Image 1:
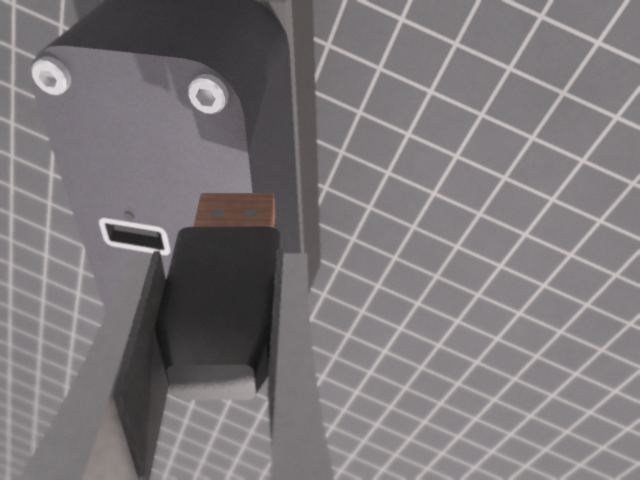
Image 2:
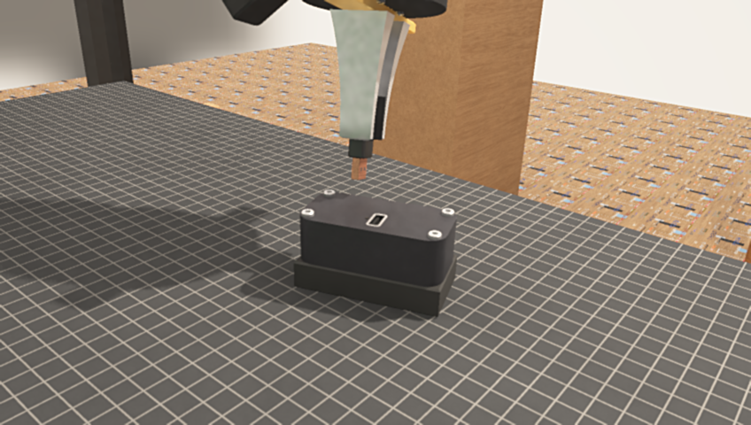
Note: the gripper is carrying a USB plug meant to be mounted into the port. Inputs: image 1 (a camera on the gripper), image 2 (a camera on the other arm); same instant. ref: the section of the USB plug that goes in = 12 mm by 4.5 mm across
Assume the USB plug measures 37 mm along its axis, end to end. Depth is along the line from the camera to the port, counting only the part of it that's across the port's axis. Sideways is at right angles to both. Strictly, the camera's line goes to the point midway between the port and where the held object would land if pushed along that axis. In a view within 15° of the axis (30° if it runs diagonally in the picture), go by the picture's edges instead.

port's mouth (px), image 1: (134, 236)
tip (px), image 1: (238, 203)
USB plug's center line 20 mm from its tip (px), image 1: (226, 286)
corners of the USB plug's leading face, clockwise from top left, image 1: (200, 192), (273, 191), (275, 213), (203, 214)
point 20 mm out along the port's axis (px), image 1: (84, 306)
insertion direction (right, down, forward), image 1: [0.26, -0.64, 0.73]
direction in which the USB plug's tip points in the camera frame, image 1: [-0.01, -0.63, 0.78]
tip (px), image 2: (358, 178)
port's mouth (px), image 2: (376, 220)
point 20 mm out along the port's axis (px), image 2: (378, 183)
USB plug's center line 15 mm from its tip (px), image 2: (360, 152)
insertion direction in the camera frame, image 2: [-0.02, 0.92, 0.40]
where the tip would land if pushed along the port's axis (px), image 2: (358, 194)
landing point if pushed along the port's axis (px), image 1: (256, 171)
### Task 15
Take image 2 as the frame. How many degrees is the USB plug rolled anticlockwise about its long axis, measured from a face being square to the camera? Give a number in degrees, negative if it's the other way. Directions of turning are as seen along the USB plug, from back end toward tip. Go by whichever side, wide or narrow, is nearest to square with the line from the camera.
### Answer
-20
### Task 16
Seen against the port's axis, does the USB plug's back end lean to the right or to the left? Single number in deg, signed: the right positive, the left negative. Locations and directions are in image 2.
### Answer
3
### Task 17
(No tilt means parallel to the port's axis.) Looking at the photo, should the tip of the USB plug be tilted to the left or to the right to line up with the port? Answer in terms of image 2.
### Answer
To the right.
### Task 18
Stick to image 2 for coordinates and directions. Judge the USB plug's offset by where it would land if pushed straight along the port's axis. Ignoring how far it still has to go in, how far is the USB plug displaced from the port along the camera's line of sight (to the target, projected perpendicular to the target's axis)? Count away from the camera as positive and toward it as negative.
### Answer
+33.2 mm
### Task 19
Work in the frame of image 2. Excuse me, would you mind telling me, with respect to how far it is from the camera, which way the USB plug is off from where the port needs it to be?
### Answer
Too far from the camera
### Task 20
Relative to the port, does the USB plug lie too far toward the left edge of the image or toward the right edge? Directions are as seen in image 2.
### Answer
It lies too far toward the left edge.
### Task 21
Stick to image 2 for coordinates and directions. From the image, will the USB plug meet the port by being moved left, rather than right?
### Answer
No
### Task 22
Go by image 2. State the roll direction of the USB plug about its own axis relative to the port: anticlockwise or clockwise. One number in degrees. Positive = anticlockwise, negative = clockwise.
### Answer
-1
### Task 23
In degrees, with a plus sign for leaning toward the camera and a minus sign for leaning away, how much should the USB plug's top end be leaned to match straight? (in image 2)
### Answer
+15°
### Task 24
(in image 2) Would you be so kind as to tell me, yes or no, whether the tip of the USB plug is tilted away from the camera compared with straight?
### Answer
No
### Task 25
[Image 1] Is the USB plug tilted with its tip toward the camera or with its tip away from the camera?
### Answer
It's tilted 10° with its tip away from the camera.
